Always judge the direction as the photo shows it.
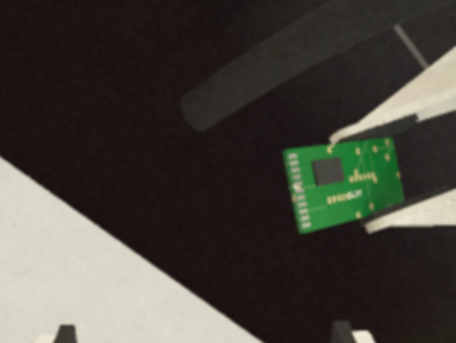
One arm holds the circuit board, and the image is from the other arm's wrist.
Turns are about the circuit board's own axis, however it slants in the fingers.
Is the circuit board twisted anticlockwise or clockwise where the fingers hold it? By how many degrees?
13.0 degrees clockwise
